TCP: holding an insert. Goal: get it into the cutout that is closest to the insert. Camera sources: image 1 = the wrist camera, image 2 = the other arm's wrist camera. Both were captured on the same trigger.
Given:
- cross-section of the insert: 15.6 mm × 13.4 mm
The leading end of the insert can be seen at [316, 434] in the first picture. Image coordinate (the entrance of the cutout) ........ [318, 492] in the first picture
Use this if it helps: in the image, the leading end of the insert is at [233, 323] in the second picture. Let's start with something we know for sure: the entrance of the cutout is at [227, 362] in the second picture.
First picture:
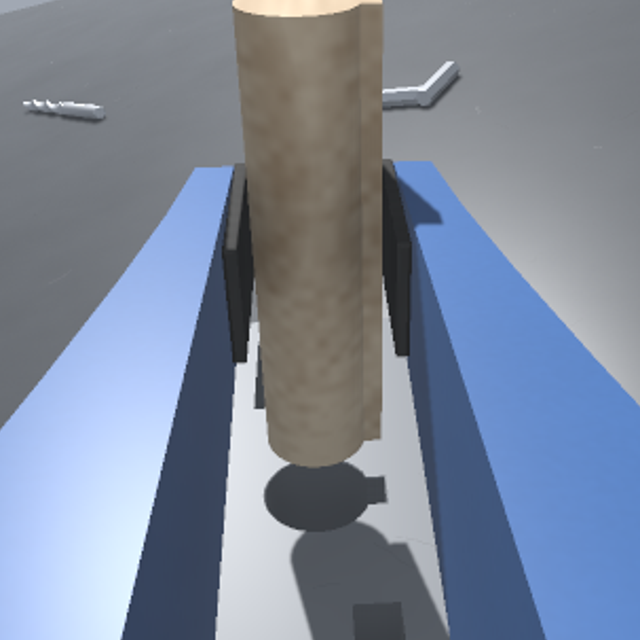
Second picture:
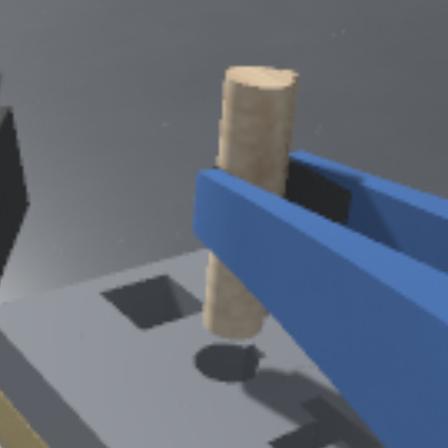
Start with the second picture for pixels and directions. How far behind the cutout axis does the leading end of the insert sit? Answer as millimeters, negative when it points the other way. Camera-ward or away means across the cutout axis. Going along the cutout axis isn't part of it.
-0.1
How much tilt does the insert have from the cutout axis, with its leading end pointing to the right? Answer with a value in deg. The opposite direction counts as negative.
0
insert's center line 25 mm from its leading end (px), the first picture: [309, 275]
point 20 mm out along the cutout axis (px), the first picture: [312, 379]
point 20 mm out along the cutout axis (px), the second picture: [235, 288]
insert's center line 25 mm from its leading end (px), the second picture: [243, 224]
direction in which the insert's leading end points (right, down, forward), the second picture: [-0.12, 0.87, 0.48]
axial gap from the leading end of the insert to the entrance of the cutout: 10.8 mm
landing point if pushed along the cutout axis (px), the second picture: [229, 362]
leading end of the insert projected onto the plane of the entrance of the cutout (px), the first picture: [319, 493]
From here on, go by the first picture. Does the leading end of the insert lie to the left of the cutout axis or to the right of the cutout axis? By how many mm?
0.2 mm right
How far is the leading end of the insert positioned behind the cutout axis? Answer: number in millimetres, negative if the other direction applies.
-0.2
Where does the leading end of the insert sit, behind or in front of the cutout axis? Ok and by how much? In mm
0.2 mm in front
